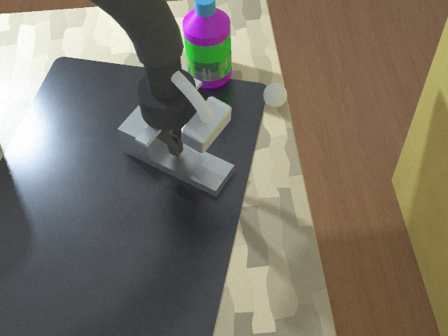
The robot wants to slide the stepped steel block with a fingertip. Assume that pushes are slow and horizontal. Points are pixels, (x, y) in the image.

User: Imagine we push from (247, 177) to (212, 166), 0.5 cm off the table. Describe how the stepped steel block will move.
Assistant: It slides along with almost no turn.
